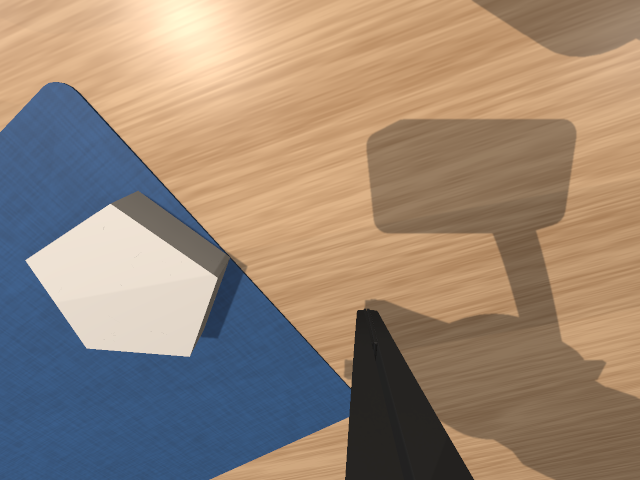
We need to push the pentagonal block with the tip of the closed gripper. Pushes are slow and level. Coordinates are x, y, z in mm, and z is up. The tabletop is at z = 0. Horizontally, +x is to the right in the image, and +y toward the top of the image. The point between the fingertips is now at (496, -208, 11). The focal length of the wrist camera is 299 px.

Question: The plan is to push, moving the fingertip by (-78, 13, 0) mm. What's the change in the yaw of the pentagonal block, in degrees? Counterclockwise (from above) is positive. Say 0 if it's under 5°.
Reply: 0
